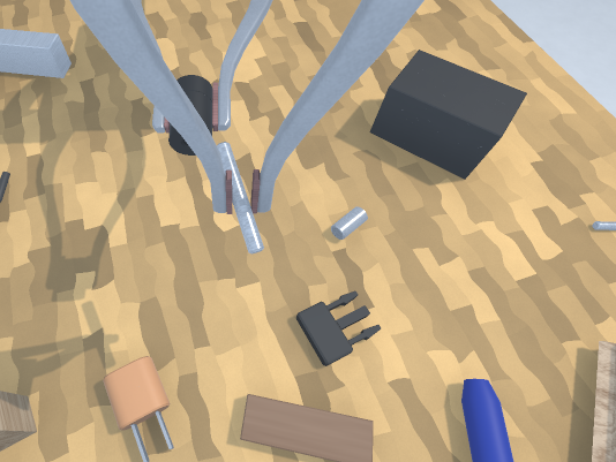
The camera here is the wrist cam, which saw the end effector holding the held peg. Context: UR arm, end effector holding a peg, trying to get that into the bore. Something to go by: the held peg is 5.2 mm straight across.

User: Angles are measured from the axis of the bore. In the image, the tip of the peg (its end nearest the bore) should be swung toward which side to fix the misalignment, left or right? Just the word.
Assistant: right
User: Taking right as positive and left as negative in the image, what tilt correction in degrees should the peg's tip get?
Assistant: 17°
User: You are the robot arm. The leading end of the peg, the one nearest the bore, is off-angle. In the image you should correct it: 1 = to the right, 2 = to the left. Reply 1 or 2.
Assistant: 1
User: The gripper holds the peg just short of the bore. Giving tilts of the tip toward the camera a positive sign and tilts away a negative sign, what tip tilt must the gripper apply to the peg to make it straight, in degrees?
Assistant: -13°
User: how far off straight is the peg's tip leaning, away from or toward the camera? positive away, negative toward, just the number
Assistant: -13°
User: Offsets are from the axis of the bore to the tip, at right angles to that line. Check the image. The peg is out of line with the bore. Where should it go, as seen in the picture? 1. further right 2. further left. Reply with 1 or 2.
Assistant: 2
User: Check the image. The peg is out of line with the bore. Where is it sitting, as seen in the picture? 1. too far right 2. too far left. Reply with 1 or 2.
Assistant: 1
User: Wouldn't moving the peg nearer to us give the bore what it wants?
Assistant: No
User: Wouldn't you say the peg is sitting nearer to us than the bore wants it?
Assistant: Yes
